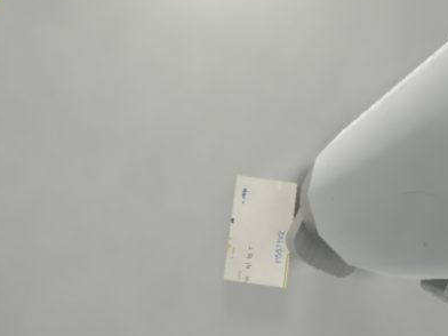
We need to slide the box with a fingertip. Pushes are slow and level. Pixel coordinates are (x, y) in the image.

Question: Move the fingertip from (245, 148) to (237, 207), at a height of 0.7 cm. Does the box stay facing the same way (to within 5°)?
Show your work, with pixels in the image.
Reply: In the image, it goes mostly down.
The center of mass is at (260, 230).
The push's line passes left of the center of mass.
Pushing down, left of the center of mass, turns it counterclockwise.
Answer: No
